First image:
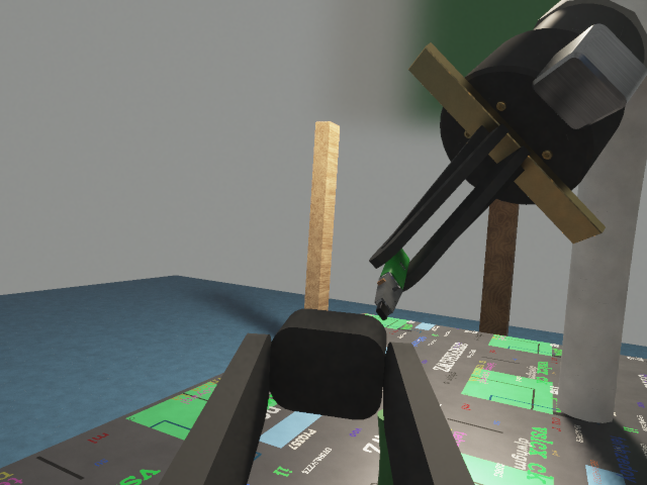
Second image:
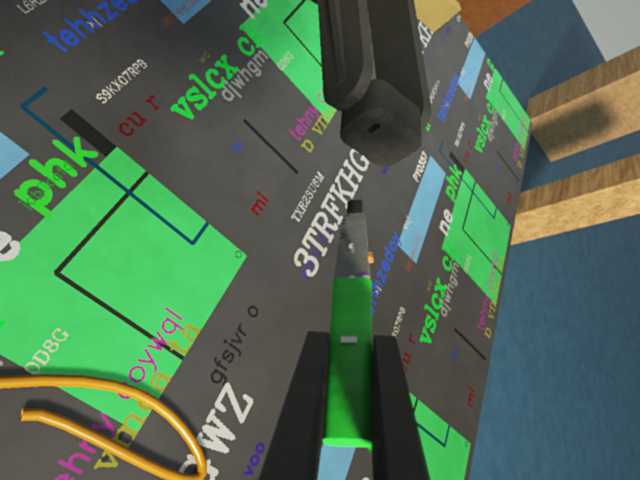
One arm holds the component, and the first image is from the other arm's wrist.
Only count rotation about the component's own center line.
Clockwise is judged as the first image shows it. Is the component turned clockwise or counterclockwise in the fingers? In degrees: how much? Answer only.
Clockwise, 9 deg
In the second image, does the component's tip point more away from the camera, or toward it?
Away
